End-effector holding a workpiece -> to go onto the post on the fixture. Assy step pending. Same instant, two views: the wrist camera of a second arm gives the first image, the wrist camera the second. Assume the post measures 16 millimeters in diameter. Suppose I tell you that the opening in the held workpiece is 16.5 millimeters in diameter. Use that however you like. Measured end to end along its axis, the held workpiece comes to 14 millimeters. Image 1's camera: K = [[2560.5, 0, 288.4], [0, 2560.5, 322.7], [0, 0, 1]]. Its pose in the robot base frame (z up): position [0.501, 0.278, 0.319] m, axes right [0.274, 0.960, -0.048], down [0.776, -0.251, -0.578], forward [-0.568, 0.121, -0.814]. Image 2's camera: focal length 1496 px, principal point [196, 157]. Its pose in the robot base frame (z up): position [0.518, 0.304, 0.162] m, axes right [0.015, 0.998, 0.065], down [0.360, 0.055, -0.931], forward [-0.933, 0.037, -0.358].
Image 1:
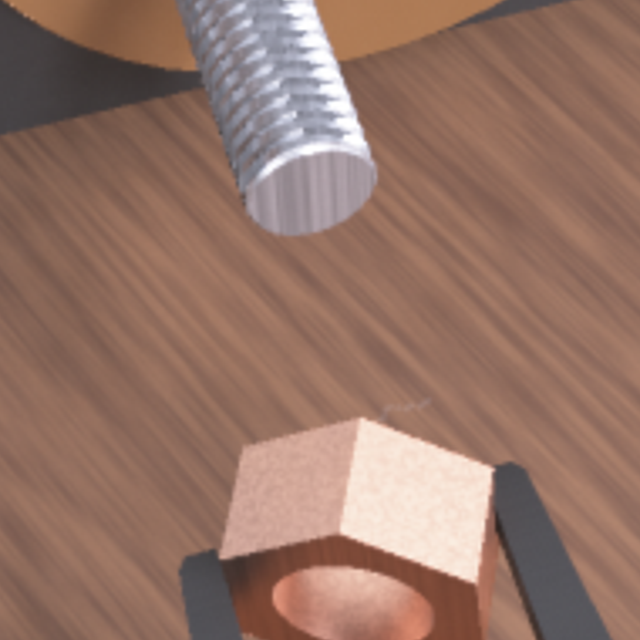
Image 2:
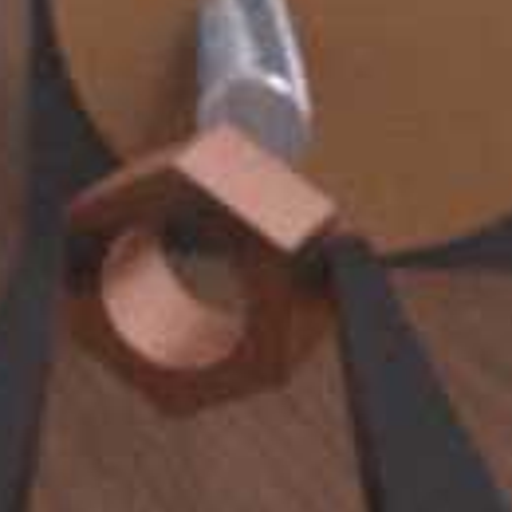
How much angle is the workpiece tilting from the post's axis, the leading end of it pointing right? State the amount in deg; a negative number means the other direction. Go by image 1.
24.5

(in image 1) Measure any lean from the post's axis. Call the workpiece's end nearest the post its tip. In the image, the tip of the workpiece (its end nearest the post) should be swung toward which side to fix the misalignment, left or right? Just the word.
left

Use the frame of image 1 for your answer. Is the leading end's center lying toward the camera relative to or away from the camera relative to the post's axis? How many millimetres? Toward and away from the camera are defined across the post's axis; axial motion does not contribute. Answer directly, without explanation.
0.9 mm toward

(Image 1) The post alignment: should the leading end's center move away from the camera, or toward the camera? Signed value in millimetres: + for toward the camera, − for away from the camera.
-0.9
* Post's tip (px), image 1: [312, 193]
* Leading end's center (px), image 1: [373, 493]
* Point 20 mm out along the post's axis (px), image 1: [361, 332]
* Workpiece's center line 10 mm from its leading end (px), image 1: [358, 577]
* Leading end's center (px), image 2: [225, 248]
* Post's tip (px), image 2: [252, 129]
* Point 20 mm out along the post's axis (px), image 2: [257, 184]
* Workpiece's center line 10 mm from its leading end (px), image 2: [187, 282]
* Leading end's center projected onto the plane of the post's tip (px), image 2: [220, 126]
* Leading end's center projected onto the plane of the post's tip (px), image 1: [274, 201]

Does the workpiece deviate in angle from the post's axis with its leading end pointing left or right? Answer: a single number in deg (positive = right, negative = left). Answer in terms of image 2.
24.6

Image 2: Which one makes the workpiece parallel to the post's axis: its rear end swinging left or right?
Right

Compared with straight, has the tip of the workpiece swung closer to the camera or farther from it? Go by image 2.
farther

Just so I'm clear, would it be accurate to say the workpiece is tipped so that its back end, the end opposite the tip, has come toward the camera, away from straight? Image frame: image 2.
Yes
